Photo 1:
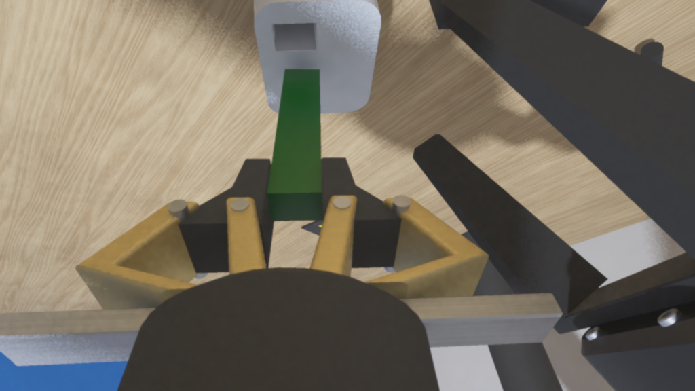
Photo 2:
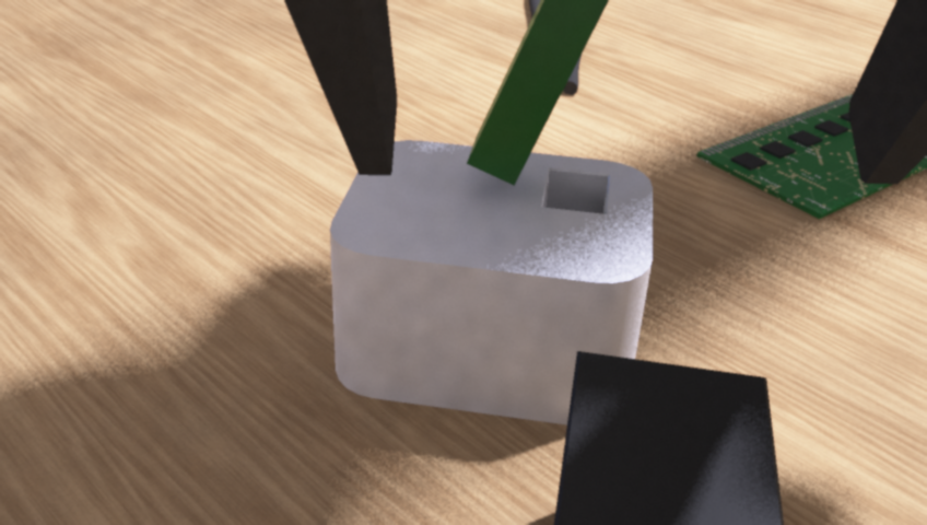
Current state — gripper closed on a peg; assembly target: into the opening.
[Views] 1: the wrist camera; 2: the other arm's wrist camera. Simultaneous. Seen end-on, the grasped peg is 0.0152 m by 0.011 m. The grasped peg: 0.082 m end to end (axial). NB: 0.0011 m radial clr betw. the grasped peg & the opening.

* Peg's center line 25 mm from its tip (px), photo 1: [301, 108]
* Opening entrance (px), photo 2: [576, 190]
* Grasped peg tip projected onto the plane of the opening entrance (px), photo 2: [493, 185]
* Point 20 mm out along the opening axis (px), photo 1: [298, 73]
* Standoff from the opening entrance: 6.1 mm
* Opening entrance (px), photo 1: [295, 38]
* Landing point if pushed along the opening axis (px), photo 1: [302, 71]
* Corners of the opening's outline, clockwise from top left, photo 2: [549, 168], [608, 174], [605, 213], [542, 206]
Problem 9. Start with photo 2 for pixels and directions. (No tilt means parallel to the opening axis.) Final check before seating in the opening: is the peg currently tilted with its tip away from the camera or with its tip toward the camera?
It is tilted with its tip 3° toward the camera.
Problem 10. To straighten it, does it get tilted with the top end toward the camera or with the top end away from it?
Top toward
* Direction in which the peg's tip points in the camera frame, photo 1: [-0.06, -0.66, 0.75]
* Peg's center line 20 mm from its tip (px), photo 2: [534, 79]
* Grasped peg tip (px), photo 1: [302, 81]
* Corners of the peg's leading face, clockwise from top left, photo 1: [284, 69], [319, 69], [320, 92], [286, 92]
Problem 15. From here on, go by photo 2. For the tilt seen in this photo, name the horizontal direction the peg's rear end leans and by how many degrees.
Right, 21°
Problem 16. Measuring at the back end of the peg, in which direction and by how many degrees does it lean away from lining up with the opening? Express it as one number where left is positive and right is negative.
-21°
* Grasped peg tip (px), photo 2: [494, 160]
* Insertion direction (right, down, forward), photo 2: [-0.04, 0.83, 0.55]
